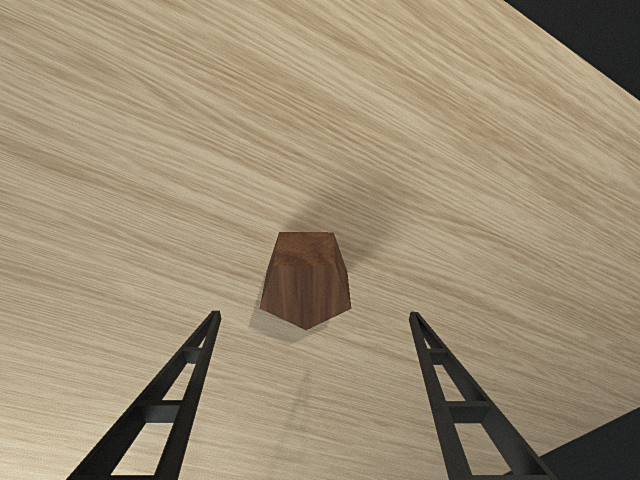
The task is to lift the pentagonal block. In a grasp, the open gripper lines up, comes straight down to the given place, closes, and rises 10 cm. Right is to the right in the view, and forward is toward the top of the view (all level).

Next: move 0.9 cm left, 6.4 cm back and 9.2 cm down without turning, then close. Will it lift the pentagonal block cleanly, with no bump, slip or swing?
Yes
